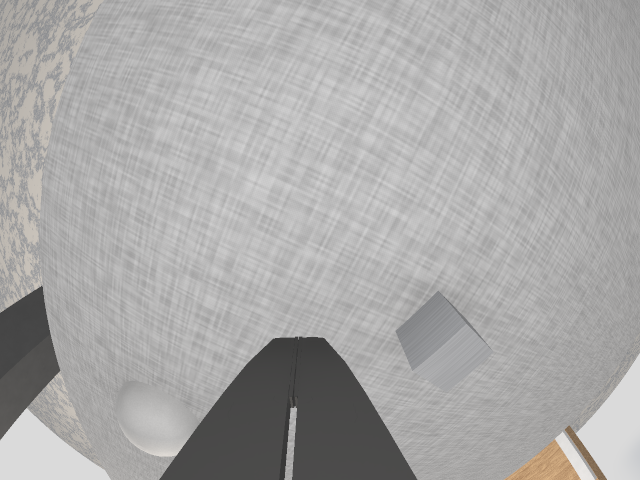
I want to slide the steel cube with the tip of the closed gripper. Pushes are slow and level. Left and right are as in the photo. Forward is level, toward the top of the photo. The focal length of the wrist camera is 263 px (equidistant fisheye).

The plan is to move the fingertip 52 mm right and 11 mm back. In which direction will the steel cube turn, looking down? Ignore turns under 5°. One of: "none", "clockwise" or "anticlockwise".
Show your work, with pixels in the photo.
The push goes from (299, 342) to (441, 356).
In the photo, it goes mostly right.
The center of mass is at (443, 342).
The push's line passes below the center of mass.
Pushing right, below the center of mass, turns it counterclockwise.
Answer: anticlockwise
